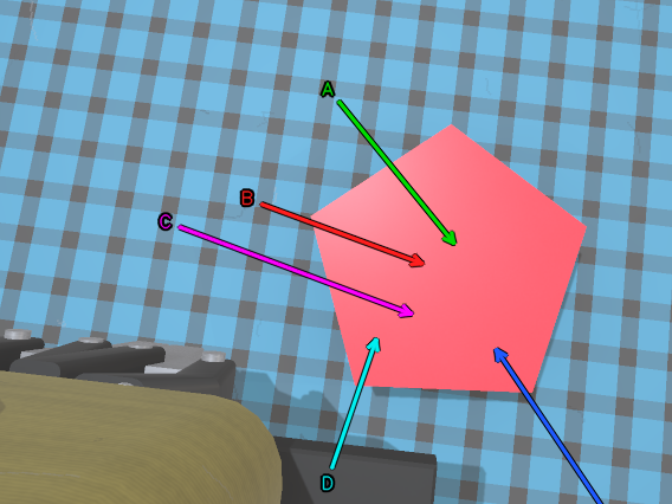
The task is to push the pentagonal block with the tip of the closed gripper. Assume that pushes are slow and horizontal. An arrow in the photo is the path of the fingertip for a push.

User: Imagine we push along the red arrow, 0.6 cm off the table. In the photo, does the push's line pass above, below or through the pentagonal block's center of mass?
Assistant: Through it

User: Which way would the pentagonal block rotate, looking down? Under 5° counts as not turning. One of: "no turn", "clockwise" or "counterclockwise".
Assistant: no turn
